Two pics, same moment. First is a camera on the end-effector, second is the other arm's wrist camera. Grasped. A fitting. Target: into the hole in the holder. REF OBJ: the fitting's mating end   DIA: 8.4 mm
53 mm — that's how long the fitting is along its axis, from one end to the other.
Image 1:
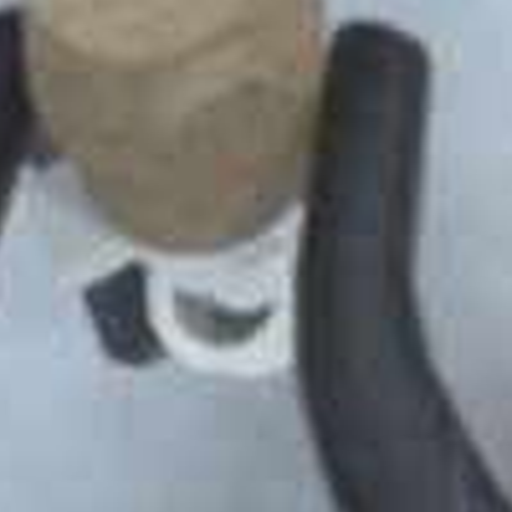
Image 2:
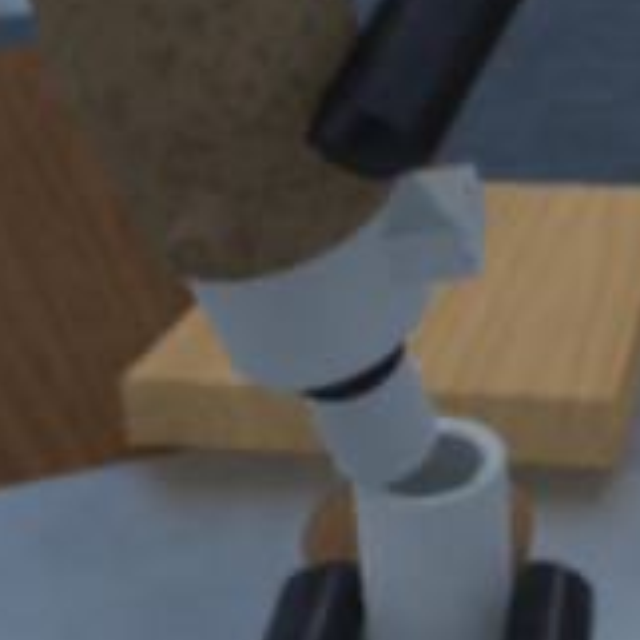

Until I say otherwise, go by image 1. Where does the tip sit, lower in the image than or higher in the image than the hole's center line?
Higher
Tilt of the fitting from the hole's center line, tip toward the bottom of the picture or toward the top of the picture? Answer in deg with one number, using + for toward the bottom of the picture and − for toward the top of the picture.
19
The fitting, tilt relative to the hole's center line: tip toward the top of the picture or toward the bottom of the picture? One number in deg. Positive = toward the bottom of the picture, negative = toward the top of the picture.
19
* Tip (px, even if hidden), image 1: (250, 254)
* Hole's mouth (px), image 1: (224, 285)
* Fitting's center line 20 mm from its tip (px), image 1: (218, 157)
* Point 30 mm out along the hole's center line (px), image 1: (154, 300)
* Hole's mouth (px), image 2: (429, 460)
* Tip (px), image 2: (387, 443)
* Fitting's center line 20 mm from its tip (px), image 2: (308, 263)
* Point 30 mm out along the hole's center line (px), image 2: (404, 115)
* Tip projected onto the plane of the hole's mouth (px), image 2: (389, 466)
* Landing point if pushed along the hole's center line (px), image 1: (253, 253)
